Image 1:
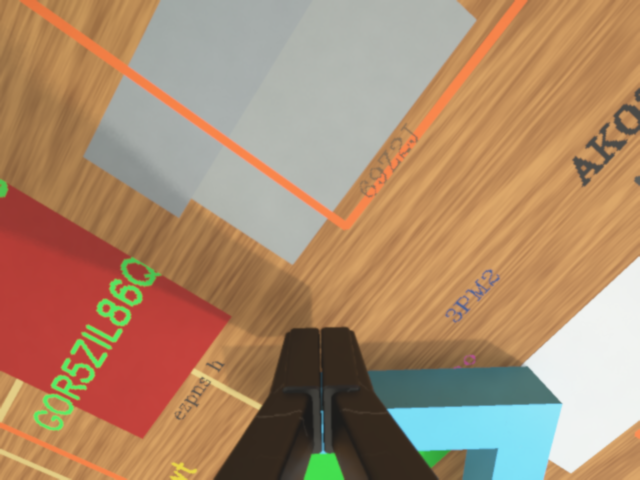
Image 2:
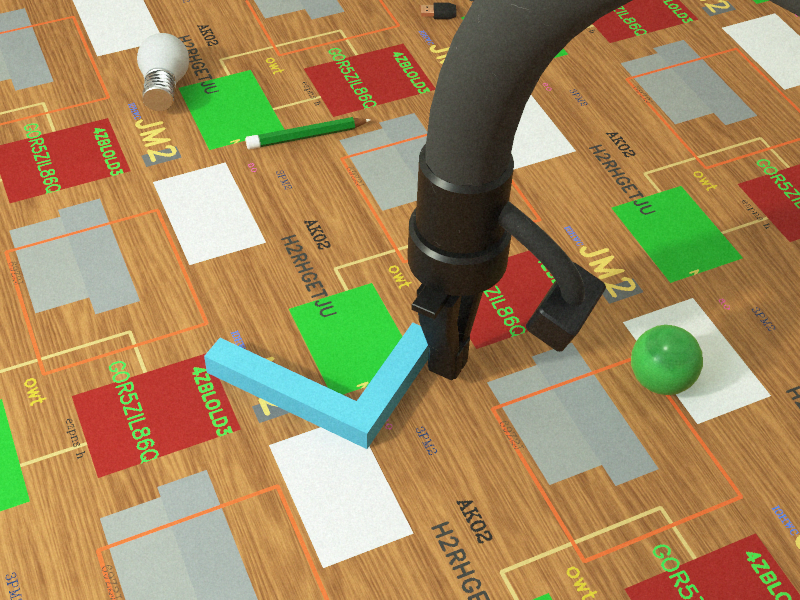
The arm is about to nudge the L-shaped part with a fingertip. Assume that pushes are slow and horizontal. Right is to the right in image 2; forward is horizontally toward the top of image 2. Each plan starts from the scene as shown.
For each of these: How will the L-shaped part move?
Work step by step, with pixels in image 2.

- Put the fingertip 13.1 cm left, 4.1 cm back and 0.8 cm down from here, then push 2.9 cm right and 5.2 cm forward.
Center of mass: (332, 385)
Path: (251, 416) to (299, 355)
Looking along the push, its line passes 3.5 cm left of the center of mass.
Pushing on the left turns it clockwise.
Answer: It slides, and turns clockwise by about 35° (seen from above).

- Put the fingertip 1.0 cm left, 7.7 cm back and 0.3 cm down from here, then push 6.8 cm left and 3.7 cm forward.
Center of mass: (332, 385)
Path: (434, 462) to (330, 412)
Looking along the push, its line passes 2.1 cm left of the center of mass.
Pushing on the left turns it clockwise.
Answer: It slides, and turns clockwise by about 15° (seen from above).

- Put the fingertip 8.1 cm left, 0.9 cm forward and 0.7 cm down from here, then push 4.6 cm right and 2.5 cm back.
Center of mass: (332, 385)
Path: (328, 358) to (394, 389)
Looking along the push, its line passes 2.1 cm left of the center of mass.
Pushing on the left turns it clockwise.
Answer: It slides, and turns clockwise by about 5° (seen from above).

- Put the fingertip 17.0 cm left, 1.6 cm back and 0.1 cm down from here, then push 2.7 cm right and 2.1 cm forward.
Center of mass: (332, 385)
Path: (195, 380) to (237, 356)
Looking along the push, its line passes 5.6 cm left of the center of mass.
Pushing on the left turns it clockwise.
Answer: It slides, and turns clockwise by about 15° (seen from above).

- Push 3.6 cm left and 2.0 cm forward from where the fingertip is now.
Center of mass: (332, 385)
Path: (447, 364) to (394, 340)
Looking along the push, its line passes 5.2 cm right of the center of mass.
Pushing on the right turns it counterclockwise.
Answer: It slides, and turns counterclockwise by about 20° (seen from above).
